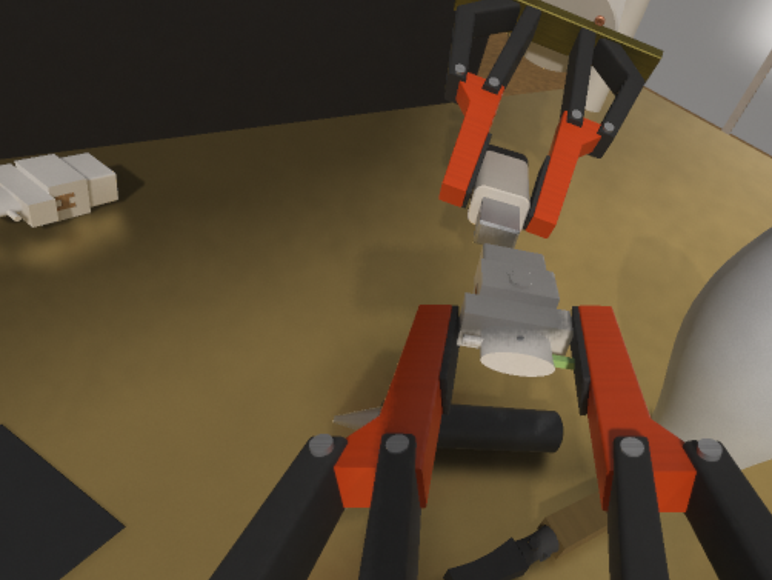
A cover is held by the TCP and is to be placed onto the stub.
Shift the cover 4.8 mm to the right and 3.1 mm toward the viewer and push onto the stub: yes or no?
No. That move goes the wrong way. Swing the cover's back end 4 degrees to the left, pivoting on its leading end. Twist it 3 degrees clockwise, as seen from its back end. Move the cover 4.8 mm to the left and 3.1 mm toward the viewer. Then guide it straight on.
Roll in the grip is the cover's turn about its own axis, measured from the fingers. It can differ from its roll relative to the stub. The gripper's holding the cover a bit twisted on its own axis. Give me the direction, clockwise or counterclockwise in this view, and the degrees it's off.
Clockwise, 14°
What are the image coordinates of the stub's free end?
(496, 238)
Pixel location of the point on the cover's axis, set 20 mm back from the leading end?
(511, 301)
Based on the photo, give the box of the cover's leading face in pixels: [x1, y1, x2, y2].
[473, 242, 544, 291]
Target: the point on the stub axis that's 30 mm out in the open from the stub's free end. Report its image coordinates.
(493, 281)
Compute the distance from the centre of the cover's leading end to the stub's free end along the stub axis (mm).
15.5 mm
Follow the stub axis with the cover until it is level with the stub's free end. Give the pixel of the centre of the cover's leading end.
(509, 246)
